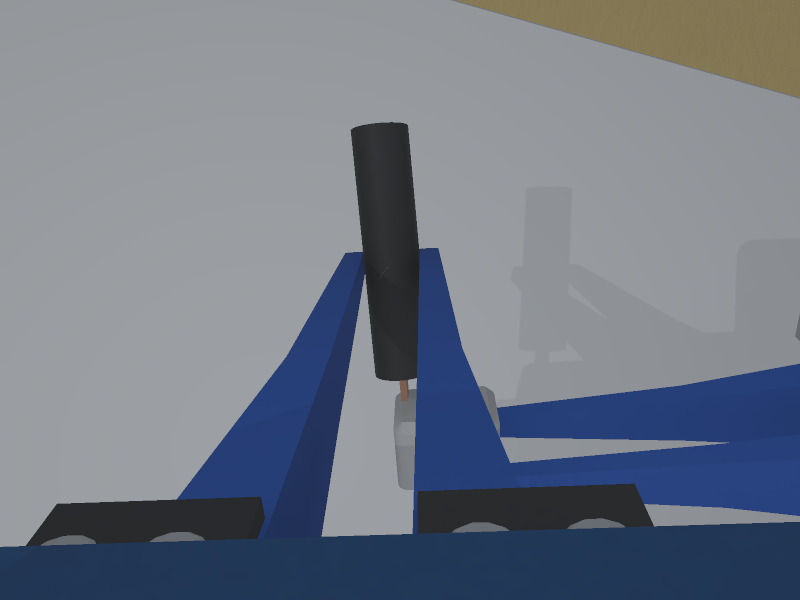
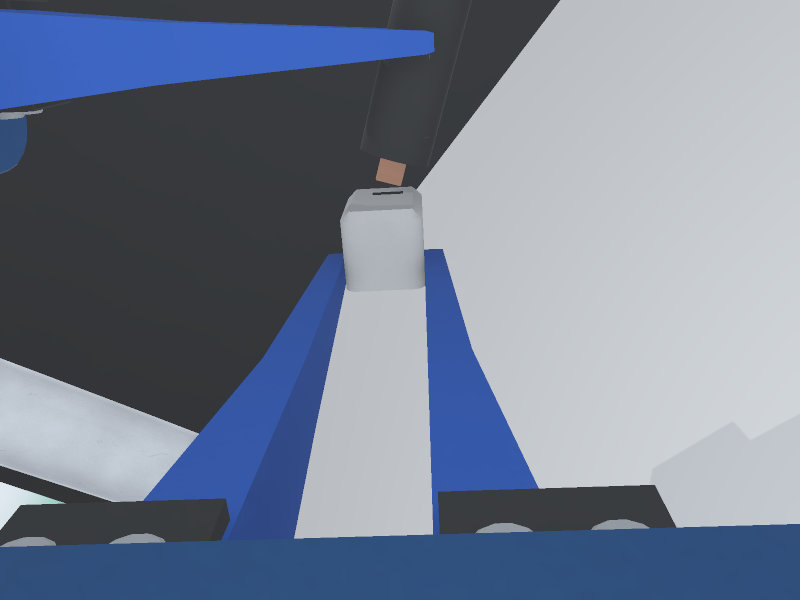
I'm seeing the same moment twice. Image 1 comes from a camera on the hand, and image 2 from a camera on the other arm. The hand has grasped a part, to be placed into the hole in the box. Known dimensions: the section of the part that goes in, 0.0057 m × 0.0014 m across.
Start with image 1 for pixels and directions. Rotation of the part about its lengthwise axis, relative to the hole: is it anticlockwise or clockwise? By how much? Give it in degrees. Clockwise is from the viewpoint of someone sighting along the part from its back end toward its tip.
0°
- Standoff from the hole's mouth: 0.13 cm
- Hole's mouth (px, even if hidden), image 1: (424,402)
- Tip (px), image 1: (405,397)
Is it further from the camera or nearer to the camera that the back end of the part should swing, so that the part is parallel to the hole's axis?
Nearer
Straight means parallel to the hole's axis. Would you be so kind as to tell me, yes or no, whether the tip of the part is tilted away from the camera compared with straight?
No
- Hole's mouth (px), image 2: (387,193)
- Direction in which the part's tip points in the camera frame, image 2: [-0.24, 0.90, 0.35]
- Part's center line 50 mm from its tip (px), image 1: (382,160)
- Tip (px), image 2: (388,182)
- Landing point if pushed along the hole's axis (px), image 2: (388,188)
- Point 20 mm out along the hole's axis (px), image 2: (381,94)
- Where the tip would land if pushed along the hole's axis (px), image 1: (405,402)
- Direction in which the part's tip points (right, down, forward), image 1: [0.09, 0.99, 0.12]
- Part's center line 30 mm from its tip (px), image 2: (423,37)
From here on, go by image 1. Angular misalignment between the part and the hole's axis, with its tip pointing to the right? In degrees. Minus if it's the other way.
1
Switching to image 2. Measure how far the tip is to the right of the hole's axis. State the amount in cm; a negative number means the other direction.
0.03
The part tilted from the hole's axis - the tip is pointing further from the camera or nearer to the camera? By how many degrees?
Nearer, 1°
